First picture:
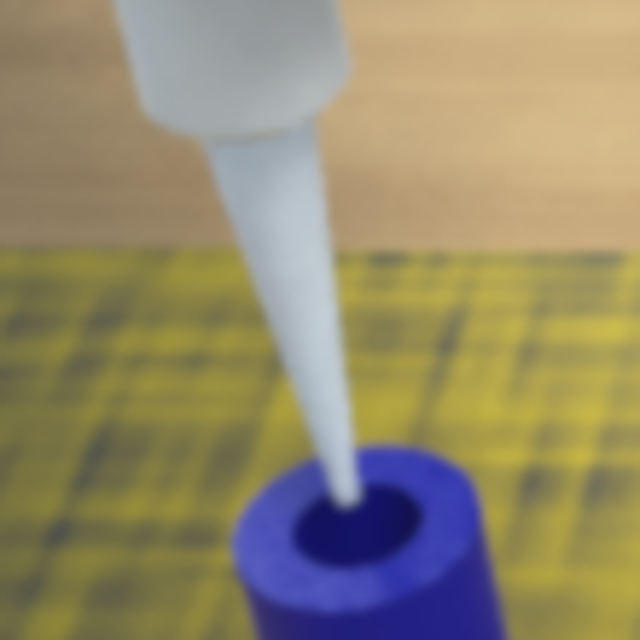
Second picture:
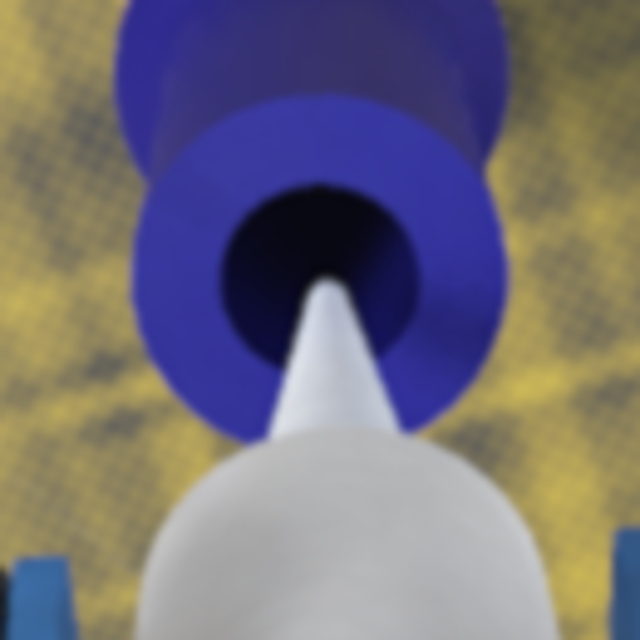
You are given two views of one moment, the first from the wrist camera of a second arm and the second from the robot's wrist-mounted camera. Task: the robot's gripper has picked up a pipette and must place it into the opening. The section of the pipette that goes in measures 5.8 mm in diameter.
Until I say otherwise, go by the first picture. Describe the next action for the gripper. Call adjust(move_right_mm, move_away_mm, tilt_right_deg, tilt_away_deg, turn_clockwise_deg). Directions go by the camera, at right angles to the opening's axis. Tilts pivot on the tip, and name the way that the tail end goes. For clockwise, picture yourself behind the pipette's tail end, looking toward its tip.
adjust(0.2, -0.2, 0, 0, 0)
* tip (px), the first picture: (347, 496)
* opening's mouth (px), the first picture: (357, 525)
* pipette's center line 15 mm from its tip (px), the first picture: (294, 277)
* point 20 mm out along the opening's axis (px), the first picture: (286, 231)
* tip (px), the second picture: (327, 299)
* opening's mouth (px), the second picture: (319, 281)
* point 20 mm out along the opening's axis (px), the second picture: (327, 483)
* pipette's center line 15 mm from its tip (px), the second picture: (335, 448)
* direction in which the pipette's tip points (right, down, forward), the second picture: [0.00, -0.36, 0.93]
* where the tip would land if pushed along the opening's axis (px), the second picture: (327, 282)
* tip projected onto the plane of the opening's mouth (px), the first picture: (353, 523)
